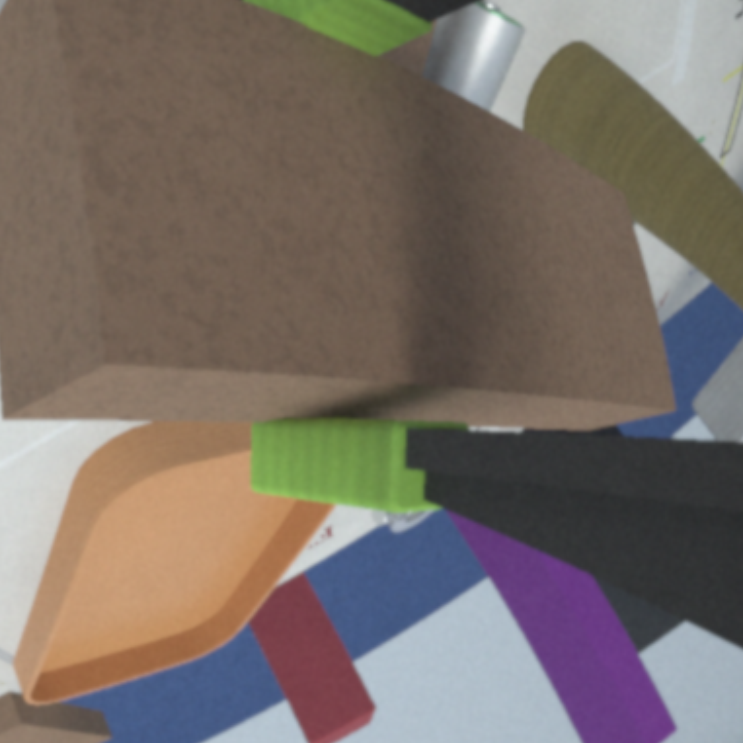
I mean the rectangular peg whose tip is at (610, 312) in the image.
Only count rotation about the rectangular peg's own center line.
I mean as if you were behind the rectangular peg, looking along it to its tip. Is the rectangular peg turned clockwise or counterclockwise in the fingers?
Counterclockwise
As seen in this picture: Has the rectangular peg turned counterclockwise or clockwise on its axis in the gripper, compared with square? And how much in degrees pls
Counterclockwise, 11.6°
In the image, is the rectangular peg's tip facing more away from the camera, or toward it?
Away
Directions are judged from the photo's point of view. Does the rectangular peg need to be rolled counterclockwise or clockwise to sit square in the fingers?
Clockwise
